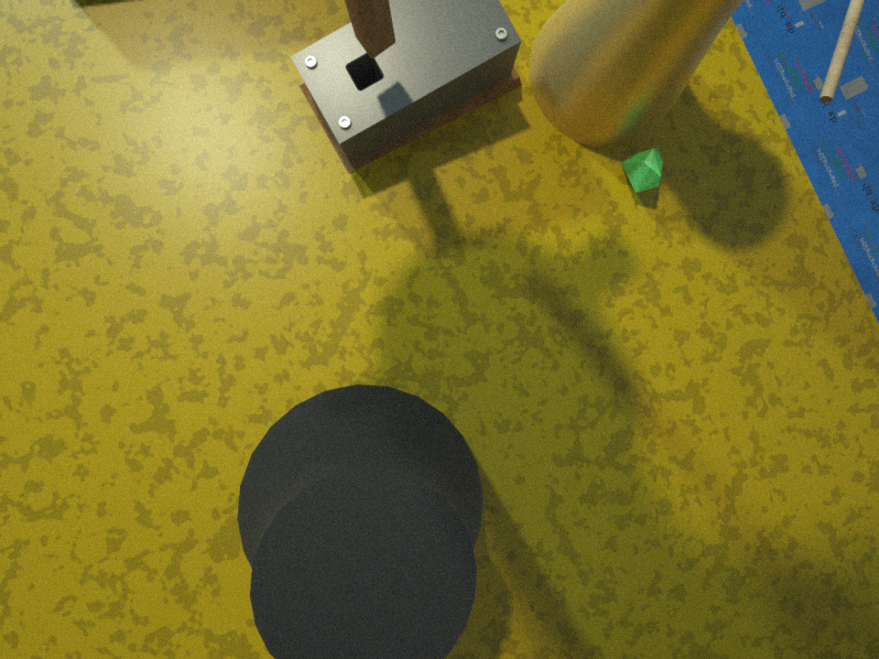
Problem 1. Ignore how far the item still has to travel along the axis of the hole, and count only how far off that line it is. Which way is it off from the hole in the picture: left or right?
Right

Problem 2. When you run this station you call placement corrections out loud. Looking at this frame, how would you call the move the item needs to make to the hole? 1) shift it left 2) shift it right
1

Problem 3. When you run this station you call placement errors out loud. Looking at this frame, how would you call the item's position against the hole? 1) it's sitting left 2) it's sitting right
2

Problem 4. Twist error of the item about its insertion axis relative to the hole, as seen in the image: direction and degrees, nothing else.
counterclockwise 6°

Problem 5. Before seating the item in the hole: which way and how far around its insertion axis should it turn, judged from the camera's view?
clockwise 6°

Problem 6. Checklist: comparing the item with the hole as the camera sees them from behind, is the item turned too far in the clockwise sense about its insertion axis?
No

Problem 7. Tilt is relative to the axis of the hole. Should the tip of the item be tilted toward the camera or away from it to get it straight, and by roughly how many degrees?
Away from the camera, 2°

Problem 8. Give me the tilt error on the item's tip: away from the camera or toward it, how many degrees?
Toward the camera, 2°
